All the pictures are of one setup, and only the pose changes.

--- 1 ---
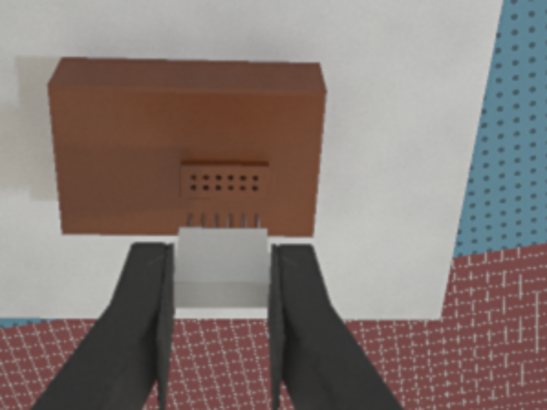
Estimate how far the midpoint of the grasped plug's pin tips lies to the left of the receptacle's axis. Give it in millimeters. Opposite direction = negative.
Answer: 0.0

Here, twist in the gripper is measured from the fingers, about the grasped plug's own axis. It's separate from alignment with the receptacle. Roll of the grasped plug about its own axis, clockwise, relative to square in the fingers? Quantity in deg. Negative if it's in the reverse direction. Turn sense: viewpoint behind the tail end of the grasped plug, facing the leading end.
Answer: 0.0

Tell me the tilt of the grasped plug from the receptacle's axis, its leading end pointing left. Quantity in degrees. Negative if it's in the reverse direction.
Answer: 0.0

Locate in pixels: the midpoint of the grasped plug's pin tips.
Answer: x=223, y=220

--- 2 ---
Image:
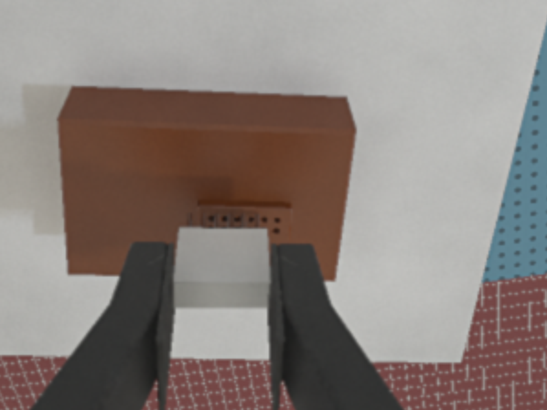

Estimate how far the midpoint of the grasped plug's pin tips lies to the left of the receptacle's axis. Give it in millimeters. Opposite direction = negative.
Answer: 5.4

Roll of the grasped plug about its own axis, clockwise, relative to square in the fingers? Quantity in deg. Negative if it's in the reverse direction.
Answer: 0.0

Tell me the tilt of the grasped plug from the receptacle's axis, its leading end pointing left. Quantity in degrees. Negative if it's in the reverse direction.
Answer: 0.0

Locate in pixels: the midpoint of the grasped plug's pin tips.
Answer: x=223, y=220

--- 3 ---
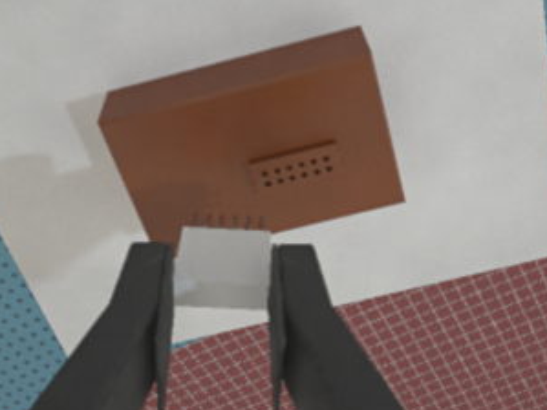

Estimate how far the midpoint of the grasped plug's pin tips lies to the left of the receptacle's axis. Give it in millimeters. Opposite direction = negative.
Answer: 19.3

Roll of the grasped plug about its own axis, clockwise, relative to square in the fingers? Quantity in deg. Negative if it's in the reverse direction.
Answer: 0.0

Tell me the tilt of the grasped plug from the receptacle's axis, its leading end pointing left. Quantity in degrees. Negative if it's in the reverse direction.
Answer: -3.4

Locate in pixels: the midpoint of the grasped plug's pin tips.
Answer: x=228, y=221

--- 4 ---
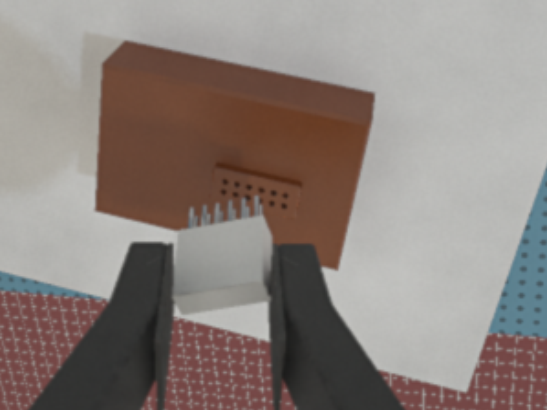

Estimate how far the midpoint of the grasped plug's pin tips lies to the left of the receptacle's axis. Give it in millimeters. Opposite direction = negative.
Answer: 5.7

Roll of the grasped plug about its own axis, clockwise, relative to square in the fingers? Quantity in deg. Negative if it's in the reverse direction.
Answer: -18.2

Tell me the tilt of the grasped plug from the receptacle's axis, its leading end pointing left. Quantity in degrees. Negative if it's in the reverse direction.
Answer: 14.7

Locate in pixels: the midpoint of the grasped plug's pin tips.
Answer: x=226, y=207

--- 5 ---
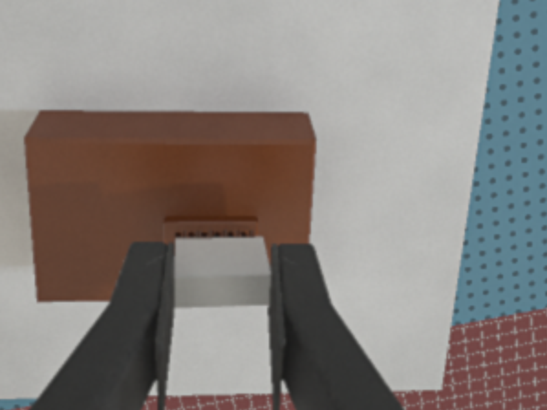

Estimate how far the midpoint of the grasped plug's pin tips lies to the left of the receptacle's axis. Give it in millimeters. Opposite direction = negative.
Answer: -2.0

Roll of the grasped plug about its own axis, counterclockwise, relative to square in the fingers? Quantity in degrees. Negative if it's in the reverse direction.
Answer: 0.4

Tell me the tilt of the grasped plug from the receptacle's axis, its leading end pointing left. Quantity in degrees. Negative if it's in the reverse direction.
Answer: 1.9

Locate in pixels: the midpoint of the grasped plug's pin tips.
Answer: x=218, y=238

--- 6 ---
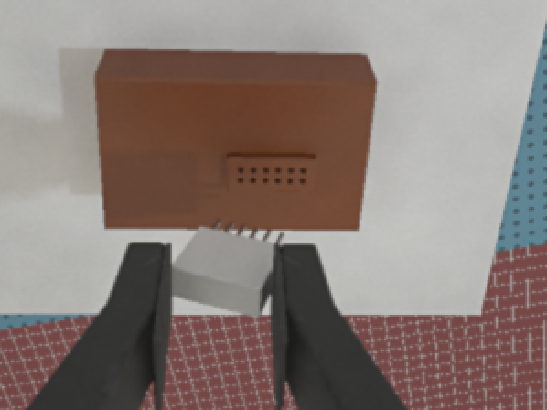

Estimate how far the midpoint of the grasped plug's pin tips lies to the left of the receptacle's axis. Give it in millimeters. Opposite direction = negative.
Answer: 6.8

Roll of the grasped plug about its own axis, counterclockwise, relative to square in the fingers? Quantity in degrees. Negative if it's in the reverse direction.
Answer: -1.5

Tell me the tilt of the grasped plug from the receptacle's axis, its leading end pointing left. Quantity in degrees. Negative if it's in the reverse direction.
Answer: -18.5

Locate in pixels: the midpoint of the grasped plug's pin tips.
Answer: x=250, y=233

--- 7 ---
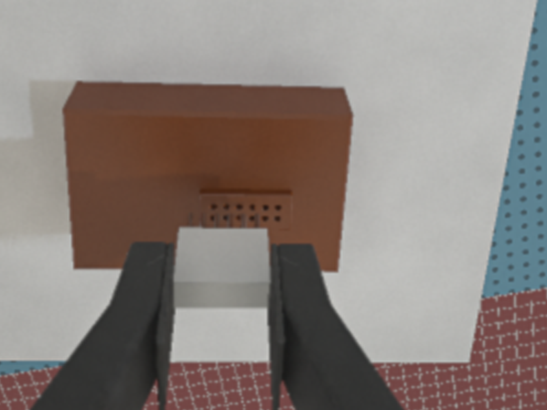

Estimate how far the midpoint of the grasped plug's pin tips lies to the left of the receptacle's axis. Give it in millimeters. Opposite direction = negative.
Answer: 6.0

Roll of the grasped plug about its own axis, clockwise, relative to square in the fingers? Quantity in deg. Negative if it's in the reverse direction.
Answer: 0.0

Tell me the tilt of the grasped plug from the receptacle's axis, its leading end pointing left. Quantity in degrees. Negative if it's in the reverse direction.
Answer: 0.2

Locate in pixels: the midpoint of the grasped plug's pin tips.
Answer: x=223, y=220

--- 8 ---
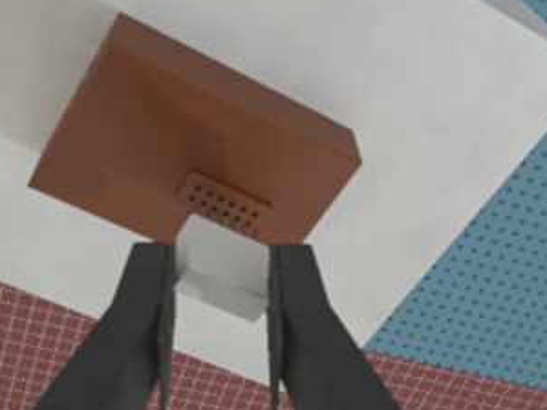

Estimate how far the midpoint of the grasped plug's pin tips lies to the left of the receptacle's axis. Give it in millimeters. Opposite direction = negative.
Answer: 0.0

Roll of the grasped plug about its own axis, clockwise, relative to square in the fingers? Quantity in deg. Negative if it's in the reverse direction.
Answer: 28.3

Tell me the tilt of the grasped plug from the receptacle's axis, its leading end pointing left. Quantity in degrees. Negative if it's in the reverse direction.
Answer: 0.0

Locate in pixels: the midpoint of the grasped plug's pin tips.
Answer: x=223, y=221
